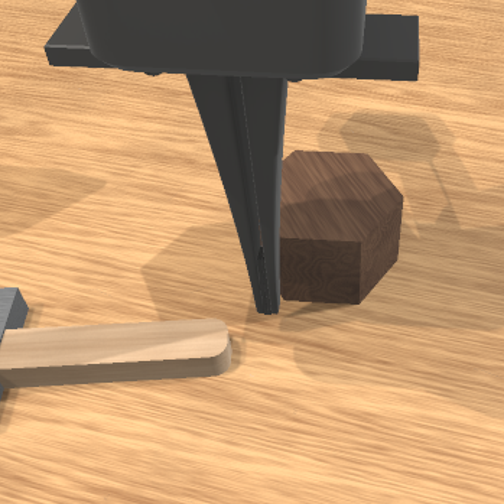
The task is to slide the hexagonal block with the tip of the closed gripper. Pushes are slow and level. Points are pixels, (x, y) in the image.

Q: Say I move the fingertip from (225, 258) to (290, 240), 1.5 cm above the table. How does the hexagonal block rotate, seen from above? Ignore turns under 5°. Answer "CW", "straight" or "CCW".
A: straight
